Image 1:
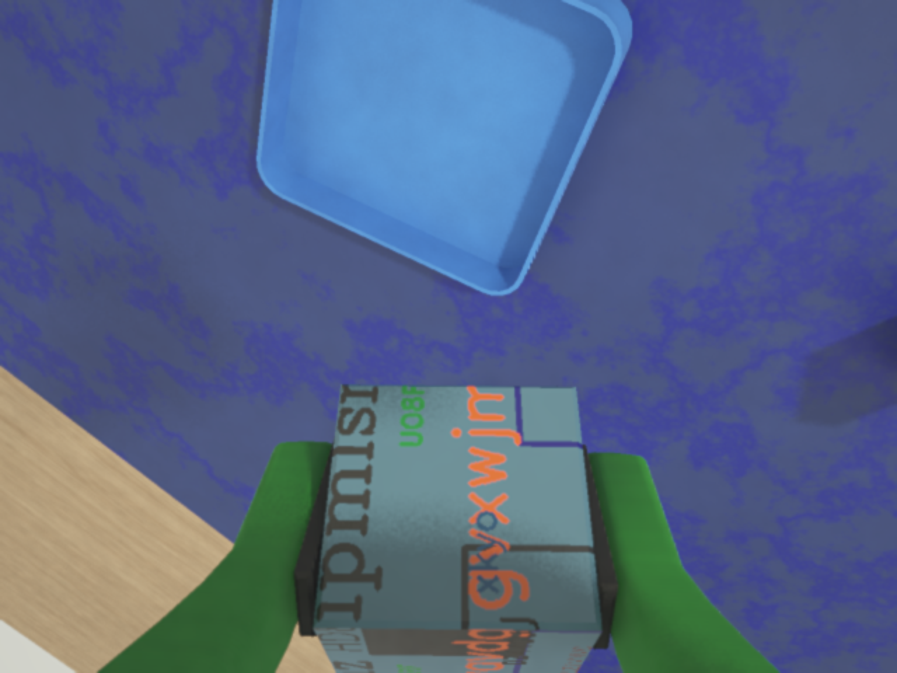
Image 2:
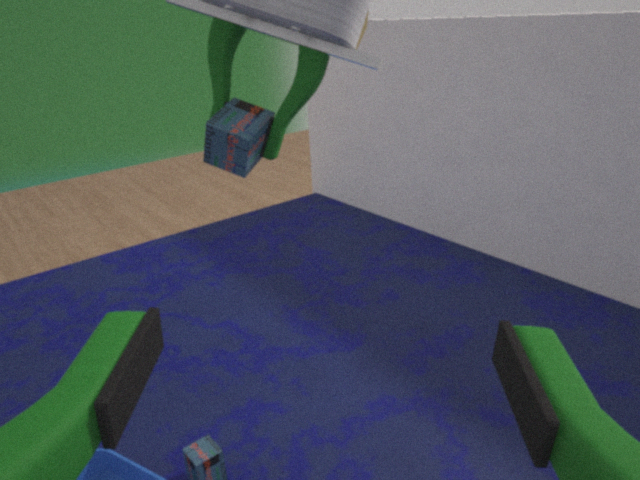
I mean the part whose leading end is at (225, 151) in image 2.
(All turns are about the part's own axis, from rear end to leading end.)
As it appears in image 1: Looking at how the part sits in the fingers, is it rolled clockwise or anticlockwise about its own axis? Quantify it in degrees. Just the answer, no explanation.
2 degrees anticlockwise
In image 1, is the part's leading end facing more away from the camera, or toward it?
Away
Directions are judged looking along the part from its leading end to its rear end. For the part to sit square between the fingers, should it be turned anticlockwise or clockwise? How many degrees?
2 degrees anticlockwise
